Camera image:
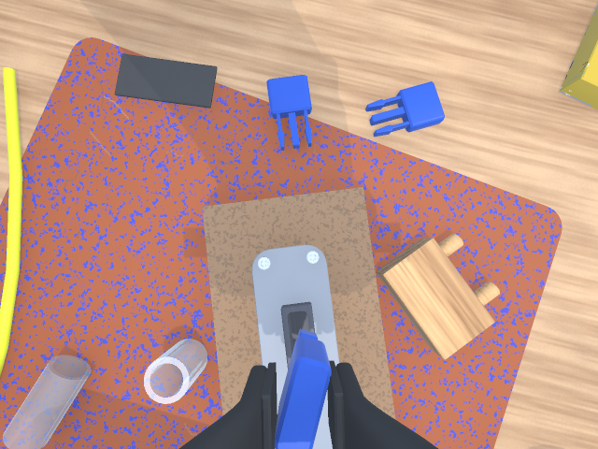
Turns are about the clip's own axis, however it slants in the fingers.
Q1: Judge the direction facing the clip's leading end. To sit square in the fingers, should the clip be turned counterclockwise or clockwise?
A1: Clockwise
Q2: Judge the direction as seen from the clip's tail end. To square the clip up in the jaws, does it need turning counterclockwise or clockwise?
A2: Counterclockwise
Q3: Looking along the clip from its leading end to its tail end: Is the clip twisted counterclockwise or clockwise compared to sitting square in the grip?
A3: Counterclockwise
